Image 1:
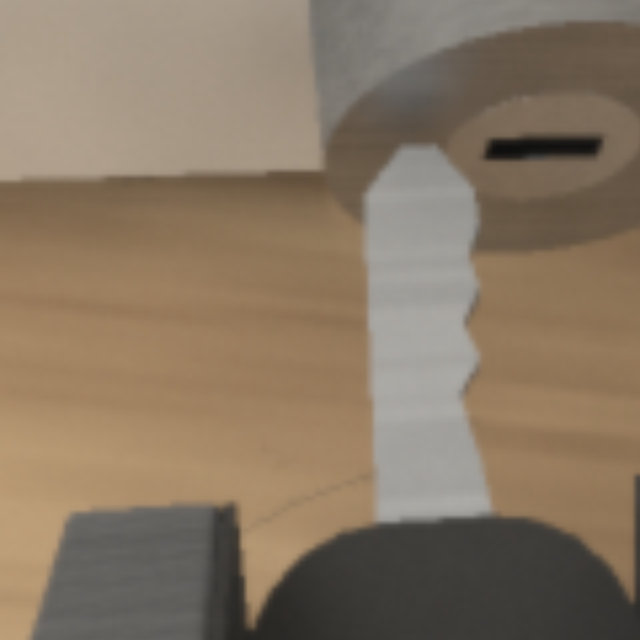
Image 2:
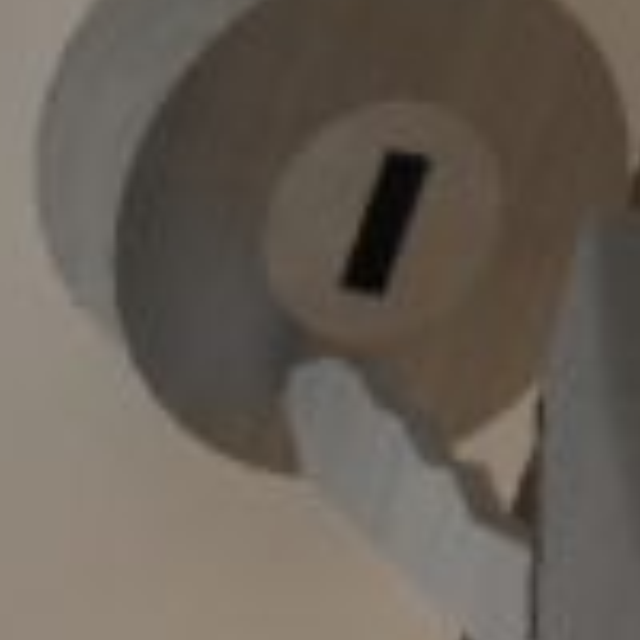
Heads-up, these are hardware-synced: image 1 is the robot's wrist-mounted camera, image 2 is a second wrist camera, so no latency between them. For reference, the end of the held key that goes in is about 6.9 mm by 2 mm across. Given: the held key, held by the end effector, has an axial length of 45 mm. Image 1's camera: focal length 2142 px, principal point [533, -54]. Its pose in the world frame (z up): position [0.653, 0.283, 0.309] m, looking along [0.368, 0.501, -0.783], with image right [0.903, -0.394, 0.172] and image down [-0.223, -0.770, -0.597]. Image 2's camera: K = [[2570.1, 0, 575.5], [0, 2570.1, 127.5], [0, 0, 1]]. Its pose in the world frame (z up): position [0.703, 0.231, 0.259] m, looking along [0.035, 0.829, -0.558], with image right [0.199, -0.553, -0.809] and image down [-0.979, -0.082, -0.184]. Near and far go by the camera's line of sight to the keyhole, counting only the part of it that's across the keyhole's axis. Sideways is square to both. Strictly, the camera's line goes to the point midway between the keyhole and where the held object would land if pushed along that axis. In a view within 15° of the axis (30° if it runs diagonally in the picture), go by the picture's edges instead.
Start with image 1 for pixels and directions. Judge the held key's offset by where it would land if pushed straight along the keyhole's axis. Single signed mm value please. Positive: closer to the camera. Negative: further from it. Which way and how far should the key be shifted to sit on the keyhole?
-3.9
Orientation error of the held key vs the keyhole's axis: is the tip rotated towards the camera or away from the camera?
towards
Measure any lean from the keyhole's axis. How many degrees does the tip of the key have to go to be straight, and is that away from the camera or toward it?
7°, away from the camera
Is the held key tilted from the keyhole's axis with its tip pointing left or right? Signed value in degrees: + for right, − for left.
4
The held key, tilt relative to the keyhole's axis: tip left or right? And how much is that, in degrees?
right, 4 deg
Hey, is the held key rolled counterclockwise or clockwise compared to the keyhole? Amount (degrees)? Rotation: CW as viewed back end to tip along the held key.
counterclockwise, 9 deg
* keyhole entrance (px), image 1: [543, 147]
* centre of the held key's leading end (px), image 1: [418, 152]
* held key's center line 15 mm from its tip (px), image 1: [431, 389]
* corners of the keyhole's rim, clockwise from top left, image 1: [488, 137], [605, 134], [597, 156], [482, 160]
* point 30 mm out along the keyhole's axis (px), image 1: [620, 609]
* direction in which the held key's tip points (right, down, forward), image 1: [-0.07, -0.88, 0.48]
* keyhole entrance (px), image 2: [384, 223]
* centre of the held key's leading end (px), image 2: [305, 384]
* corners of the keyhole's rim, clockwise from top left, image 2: [386, 147], [433, 157], [383, 296], [336, 288]
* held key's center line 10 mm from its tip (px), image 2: [412, 485]
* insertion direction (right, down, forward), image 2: [-0.48, -0.34, 0.81]
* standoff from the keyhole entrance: 1.3 mm
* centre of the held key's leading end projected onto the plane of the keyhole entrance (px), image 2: [295, 373]
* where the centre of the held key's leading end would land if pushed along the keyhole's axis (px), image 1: [416, 134]
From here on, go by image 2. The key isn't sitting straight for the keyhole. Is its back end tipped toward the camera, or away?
Away
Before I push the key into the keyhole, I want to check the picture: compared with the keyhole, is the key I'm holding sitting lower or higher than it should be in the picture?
lower
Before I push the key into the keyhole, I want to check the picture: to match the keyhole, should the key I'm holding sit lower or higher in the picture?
higher
